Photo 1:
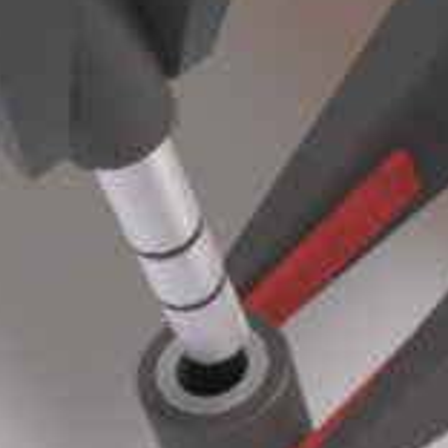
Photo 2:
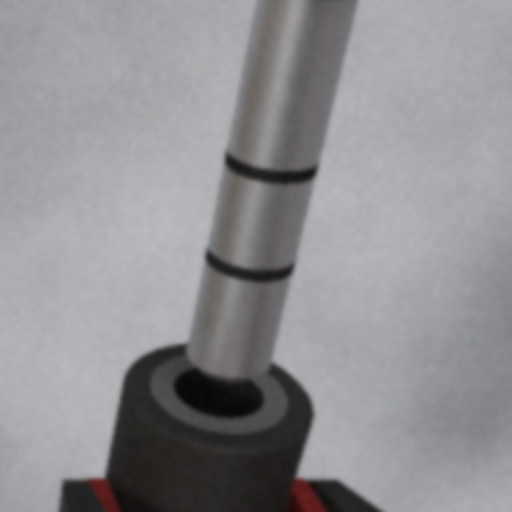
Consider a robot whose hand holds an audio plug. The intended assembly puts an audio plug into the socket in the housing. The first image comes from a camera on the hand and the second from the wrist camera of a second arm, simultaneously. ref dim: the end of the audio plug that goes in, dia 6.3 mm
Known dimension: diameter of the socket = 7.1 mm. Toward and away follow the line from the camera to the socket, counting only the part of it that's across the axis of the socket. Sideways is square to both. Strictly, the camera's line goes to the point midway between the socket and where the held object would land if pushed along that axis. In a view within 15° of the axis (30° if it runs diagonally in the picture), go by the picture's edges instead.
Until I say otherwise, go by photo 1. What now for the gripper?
Swing the audio plug's rear end 3° right, pivoting on its tip. Shift the audio plug 1.3 mm left. Then push it straight in.
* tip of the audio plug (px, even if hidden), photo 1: (217, 339)
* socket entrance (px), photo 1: (211, 366)
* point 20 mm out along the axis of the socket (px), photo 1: (160, 227)
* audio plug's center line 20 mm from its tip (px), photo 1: (154, 203)
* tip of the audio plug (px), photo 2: (226, 367)
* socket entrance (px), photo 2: (218, 392)
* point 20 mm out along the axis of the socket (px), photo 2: (275, 161)
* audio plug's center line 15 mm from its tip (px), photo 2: (266, 186)
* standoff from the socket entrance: 3.3 mm
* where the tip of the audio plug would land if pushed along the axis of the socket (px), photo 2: (217, 401)
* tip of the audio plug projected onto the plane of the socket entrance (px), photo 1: (224, 360)
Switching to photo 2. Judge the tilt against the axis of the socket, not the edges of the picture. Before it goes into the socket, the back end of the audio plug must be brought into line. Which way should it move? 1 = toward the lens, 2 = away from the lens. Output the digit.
1
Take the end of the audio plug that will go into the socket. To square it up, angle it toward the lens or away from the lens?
Away from the lens
